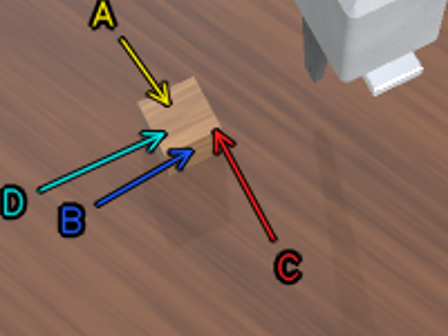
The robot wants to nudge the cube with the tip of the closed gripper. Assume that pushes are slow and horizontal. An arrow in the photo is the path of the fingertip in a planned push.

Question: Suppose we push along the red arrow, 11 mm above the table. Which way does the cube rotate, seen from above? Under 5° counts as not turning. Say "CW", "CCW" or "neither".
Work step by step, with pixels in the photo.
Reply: The push goes from (273, 239) to (216, 132).
In the photo, it goes mostly up.
The center of mass is at (181, 126).
The push's line passes right of the center of mass.
Pushing up, right of the center of mass, turns it counterclockwise.
Answer: CCW
